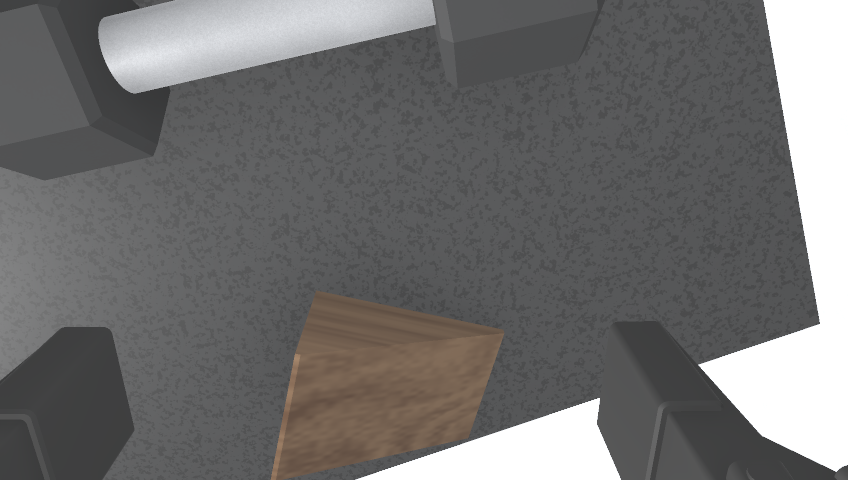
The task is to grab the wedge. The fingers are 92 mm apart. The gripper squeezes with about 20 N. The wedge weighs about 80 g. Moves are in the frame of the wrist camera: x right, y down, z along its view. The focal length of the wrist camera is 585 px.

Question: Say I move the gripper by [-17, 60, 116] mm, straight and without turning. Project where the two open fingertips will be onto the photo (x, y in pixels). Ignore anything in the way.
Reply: [233, 464] and [468, 460]

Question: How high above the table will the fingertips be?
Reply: 46 mm

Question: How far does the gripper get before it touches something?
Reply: All the way

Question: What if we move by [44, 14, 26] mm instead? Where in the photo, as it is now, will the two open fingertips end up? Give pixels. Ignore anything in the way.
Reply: [369, 416] and [756, 411]

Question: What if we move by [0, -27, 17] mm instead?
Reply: [164, 239] and [579, 236]

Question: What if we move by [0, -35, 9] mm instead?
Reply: [146, 204] and [589, 200]

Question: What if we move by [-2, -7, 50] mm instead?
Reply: [208, 312] and [538, 308]
